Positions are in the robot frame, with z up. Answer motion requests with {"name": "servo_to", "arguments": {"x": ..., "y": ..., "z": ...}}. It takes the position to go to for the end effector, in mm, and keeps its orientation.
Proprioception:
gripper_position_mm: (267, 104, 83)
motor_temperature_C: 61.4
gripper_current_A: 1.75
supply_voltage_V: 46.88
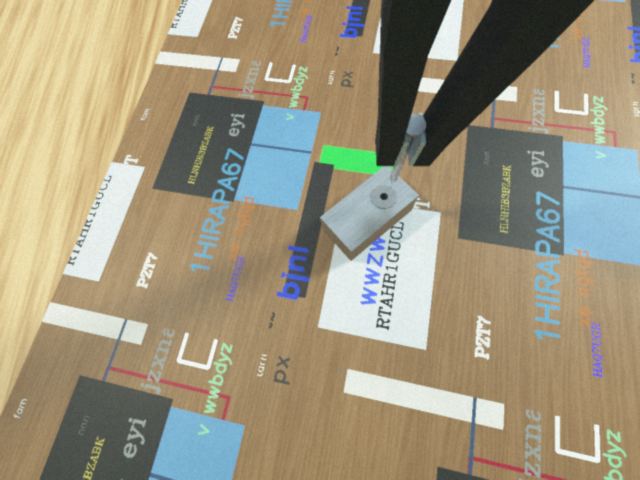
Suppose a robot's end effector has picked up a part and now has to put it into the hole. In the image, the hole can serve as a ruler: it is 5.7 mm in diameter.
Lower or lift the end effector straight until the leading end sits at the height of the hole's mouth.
{"name": "servo_to", "arguments": {"x": 267, "y": 104, "z": 66}}

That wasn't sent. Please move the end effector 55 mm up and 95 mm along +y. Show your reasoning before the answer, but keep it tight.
Now at (267, 104, 83)
Move by (0, 95, 55)
x: 267 + 0 = 267
y: 104 + 95 = 199
z: 83 + 55 = 138
Answer: {"name": "servo_to", "arguments": {"x": 267, "y": 199, "z": 138}}
